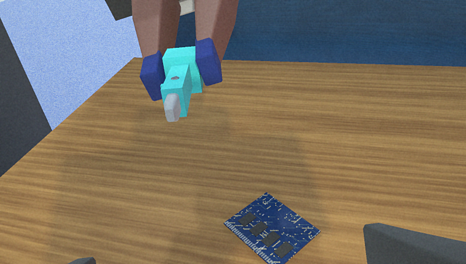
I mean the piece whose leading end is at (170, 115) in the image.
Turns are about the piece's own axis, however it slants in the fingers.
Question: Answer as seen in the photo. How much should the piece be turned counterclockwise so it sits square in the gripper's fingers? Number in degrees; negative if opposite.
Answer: 12
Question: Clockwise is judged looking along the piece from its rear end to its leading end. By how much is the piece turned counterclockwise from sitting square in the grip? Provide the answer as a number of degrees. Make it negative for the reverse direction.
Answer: 12
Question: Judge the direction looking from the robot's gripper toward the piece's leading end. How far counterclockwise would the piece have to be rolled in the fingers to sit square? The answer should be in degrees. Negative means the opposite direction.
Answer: -12
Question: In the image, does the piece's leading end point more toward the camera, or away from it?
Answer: Toward
